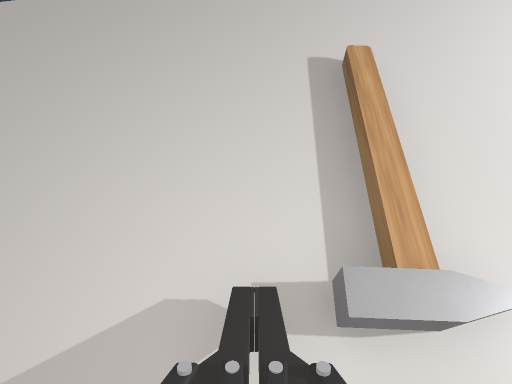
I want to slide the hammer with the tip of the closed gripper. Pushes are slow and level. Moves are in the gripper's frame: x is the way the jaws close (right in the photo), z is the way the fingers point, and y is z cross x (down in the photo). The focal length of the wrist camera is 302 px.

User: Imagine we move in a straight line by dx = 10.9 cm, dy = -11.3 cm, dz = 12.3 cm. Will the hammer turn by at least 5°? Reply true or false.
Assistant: true
